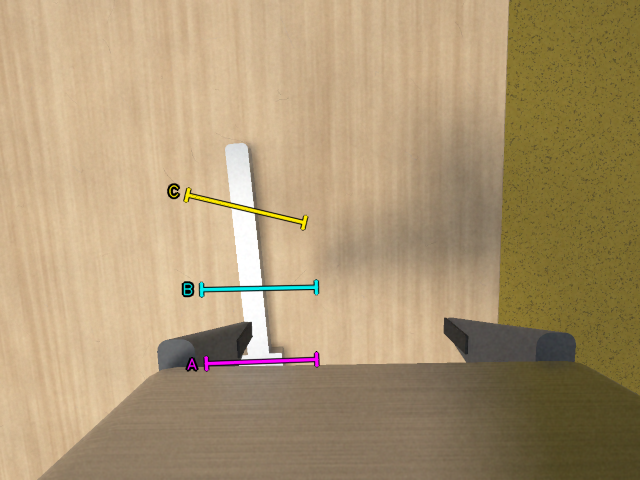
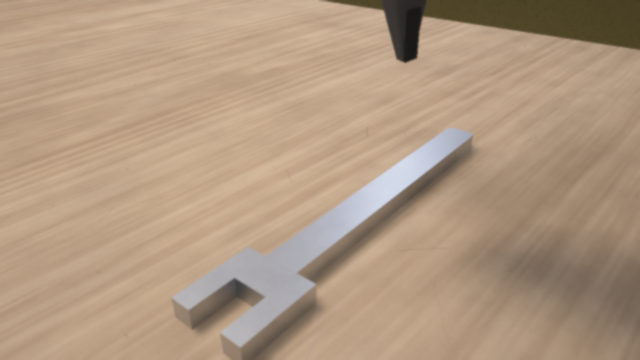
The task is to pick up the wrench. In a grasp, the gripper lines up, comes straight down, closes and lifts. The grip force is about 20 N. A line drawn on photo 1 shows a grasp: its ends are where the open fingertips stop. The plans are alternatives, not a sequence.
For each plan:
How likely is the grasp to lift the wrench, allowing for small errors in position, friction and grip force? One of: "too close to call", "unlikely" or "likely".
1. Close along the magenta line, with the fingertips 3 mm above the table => likely
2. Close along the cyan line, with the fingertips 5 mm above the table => likely
